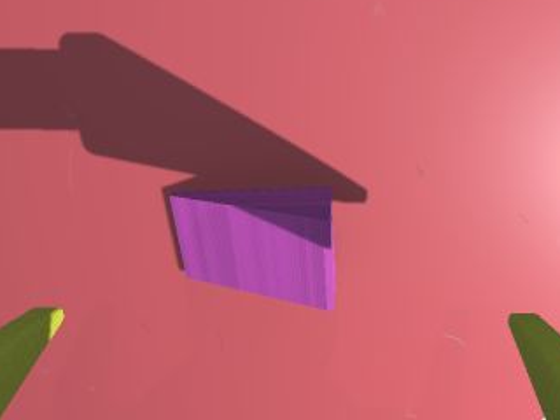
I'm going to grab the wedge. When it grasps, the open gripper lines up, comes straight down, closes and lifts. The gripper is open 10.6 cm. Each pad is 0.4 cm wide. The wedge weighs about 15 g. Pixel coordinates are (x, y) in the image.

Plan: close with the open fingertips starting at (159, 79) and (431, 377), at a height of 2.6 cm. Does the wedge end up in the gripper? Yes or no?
No
